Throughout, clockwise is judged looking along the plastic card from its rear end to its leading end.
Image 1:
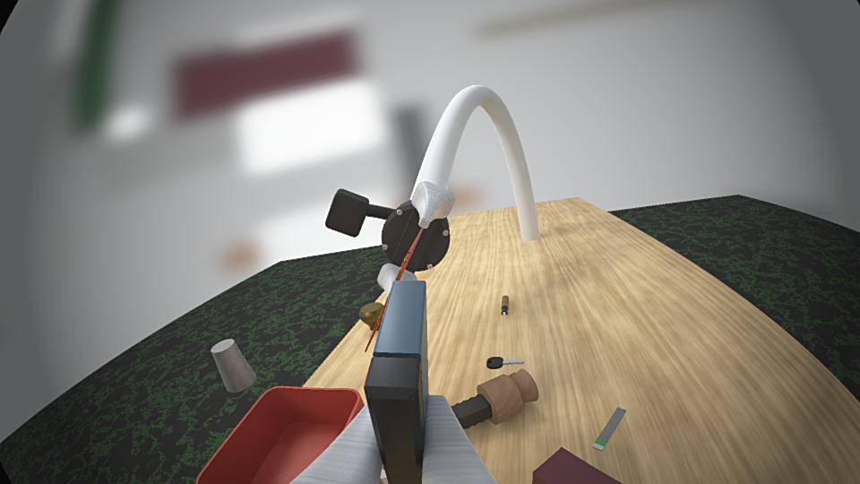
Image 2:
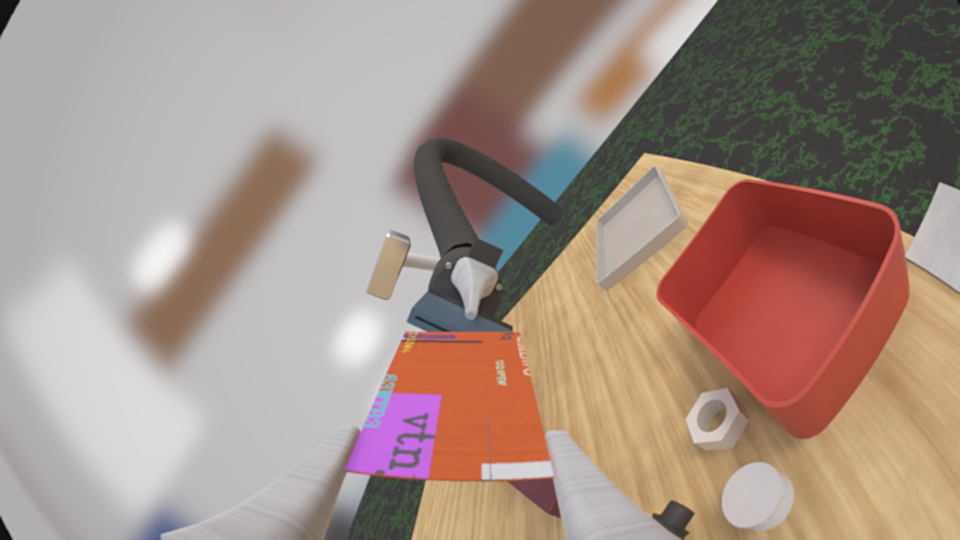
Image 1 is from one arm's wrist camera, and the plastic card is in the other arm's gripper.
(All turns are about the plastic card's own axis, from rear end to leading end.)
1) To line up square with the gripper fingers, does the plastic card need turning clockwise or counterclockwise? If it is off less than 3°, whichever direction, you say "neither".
neither
